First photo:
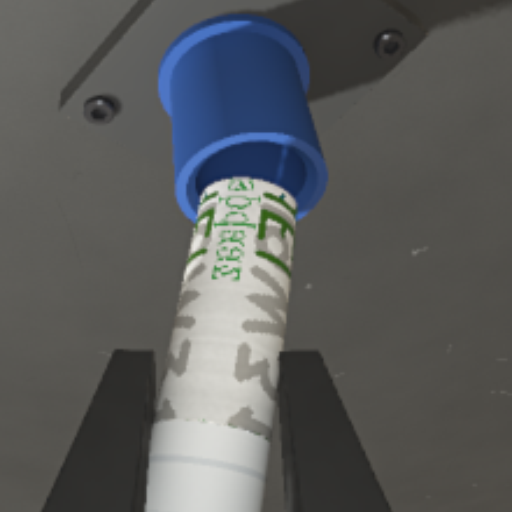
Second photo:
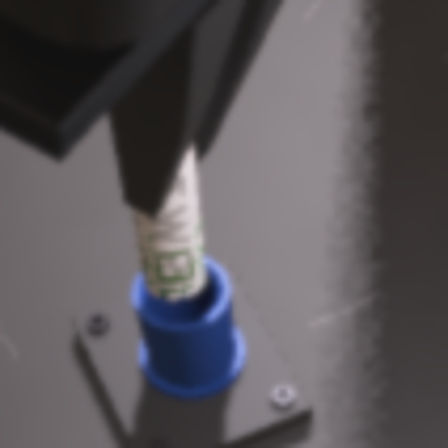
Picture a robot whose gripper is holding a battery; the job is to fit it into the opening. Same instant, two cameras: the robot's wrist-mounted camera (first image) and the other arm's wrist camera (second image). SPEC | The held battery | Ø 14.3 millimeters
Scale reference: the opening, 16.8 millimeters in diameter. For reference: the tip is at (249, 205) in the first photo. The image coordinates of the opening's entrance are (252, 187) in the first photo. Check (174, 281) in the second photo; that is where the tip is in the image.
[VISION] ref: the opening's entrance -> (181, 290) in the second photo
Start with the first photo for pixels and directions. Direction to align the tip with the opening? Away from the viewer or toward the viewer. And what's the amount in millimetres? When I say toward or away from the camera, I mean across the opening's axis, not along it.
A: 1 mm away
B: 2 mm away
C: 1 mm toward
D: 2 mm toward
D
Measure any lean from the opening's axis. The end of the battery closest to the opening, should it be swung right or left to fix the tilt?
It should be swung left.
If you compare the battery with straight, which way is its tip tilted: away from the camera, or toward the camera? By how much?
Toward the camera, 5 degrees
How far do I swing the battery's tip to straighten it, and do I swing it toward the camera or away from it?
5°, away from the camera
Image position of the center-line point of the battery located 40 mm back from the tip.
(205, 468)
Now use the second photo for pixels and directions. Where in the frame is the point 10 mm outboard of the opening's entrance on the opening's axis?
(175, 262)
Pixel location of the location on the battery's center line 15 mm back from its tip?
(167, 225)
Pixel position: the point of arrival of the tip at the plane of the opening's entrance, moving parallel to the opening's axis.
(175, 286)
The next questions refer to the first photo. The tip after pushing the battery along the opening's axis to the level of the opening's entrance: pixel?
(247, 195)
